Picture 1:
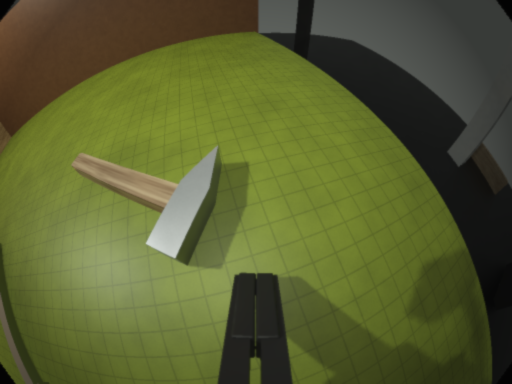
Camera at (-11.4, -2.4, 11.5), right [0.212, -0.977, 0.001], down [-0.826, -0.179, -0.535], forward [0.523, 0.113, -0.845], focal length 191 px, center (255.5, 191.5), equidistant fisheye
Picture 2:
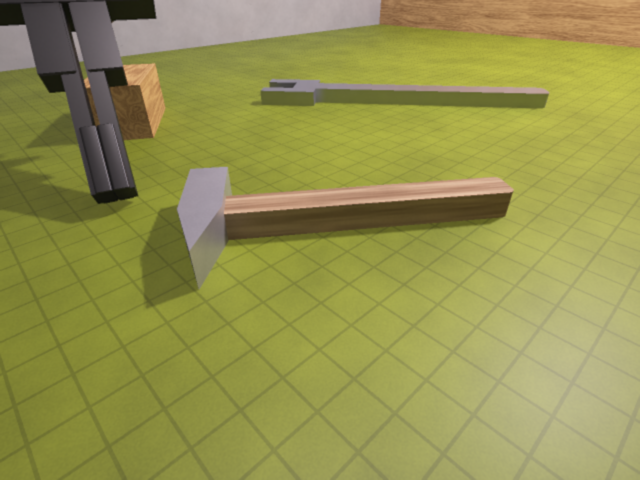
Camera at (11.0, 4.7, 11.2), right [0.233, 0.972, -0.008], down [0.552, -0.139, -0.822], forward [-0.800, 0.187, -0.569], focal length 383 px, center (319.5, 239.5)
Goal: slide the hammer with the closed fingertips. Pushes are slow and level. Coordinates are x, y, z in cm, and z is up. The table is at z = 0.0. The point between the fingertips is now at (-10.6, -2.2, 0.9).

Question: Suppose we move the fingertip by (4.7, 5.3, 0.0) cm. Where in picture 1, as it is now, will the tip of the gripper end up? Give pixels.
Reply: (193, 194)

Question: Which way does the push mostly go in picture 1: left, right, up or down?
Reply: up

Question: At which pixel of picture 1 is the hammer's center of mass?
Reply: (178, 205)

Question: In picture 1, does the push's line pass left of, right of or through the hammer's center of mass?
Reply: Right of it

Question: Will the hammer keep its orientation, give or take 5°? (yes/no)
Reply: no
